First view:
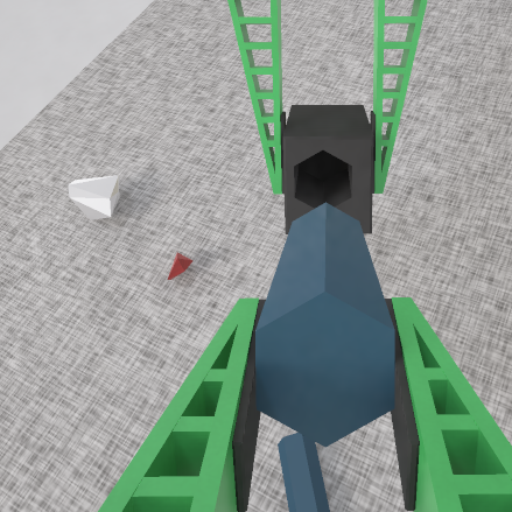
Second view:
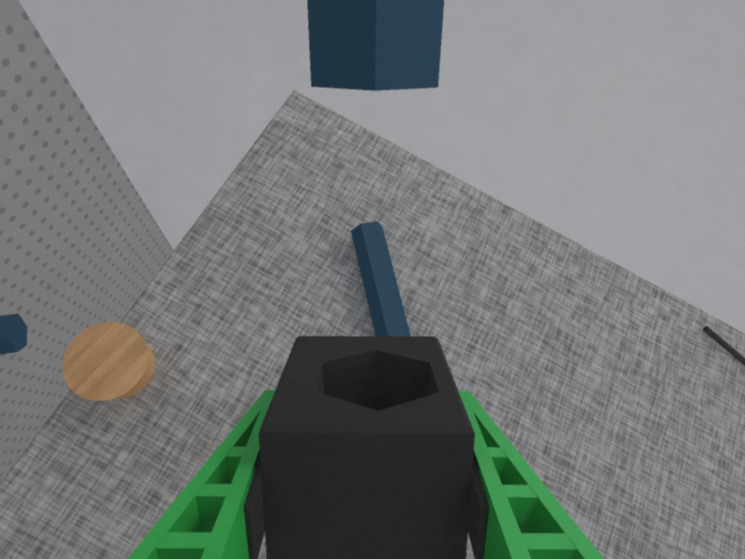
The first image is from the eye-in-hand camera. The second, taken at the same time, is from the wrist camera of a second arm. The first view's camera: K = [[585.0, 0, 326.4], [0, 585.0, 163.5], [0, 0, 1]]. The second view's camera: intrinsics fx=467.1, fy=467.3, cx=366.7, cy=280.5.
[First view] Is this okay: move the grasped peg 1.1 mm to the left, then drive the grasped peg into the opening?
No. Tilt the grasped peg's rear end 12° away from the viewer, pivoting on its tip. Then make that move, and push it straight in.
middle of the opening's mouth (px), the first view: (323, 181)
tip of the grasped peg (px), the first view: (326, 240)
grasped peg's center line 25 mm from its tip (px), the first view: (325, 257)
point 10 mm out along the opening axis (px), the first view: (323, 189)
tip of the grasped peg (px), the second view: (374, 84)
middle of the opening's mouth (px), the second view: (377, 376)
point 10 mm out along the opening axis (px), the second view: (377, 333)
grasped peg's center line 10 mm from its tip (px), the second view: (374, 23)
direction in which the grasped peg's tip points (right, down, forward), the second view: [-0.01, 0.89, 0.46]
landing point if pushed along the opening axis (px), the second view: (372, 374)
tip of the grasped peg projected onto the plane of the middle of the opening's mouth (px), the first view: (325, 183)
